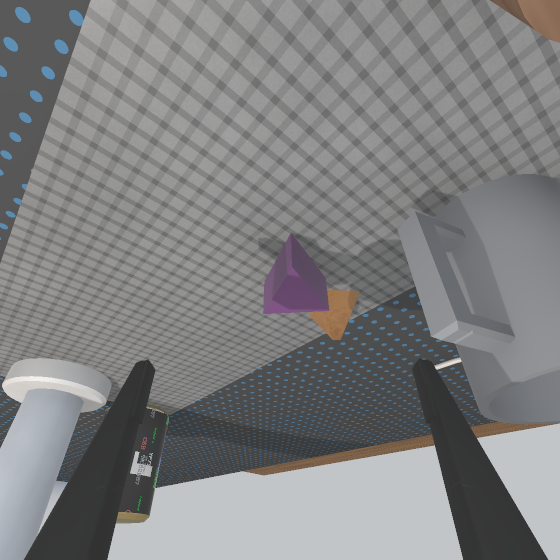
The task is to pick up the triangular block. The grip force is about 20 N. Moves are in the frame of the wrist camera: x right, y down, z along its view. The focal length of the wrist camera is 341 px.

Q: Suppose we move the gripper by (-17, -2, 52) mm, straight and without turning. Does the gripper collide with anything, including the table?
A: No.

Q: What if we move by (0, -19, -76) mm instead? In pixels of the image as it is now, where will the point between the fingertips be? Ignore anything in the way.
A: (288, 363)

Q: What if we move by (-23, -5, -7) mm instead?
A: (220, 355)

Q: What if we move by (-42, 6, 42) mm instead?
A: (198, 355)

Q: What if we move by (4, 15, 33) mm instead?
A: (291, 377)

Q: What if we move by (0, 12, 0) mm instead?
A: (283, 394)

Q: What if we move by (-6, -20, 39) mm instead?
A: (269, 303)

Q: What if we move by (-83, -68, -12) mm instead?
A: (43, 175)
